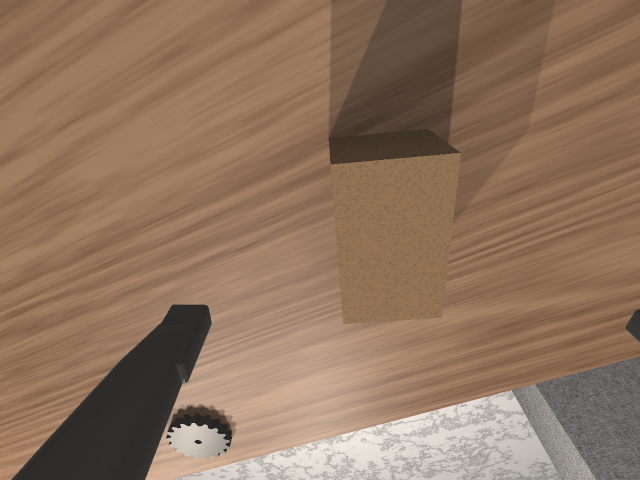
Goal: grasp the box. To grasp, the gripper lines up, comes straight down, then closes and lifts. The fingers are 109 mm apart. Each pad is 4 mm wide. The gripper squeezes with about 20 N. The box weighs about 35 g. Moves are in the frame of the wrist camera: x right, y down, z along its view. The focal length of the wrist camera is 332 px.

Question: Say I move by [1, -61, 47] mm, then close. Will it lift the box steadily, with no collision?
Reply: No.

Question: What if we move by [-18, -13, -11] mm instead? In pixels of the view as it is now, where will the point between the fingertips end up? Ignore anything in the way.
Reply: [354, 268]

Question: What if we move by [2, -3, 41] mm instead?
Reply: [394, 285]

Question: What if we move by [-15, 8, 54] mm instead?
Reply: [345, 305]

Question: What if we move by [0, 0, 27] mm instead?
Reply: [396, 298]

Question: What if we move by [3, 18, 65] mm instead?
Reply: [383, 323]

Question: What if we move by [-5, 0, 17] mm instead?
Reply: [385, 304]

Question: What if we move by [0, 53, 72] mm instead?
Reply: [374, 391]
